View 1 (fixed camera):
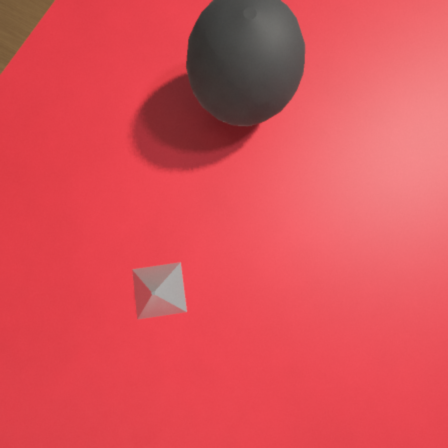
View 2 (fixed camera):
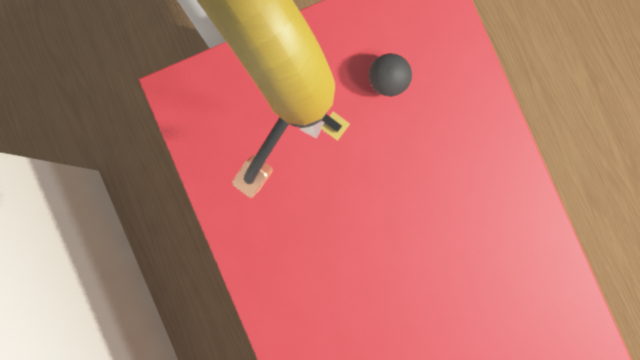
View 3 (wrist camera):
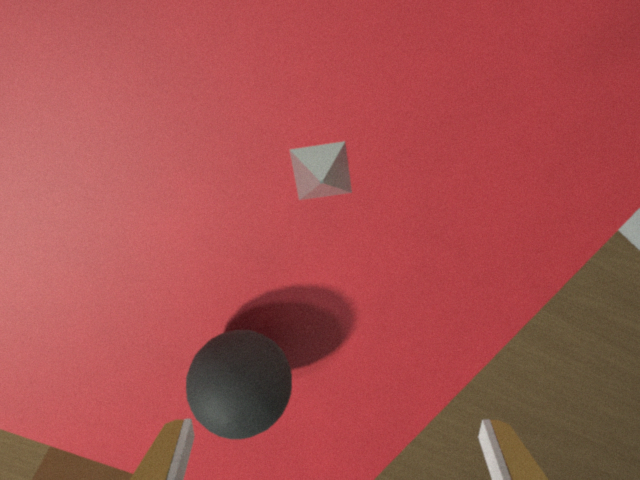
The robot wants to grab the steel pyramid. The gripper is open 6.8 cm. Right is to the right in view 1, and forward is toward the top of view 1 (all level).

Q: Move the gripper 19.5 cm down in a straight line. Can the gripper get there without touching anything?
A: No
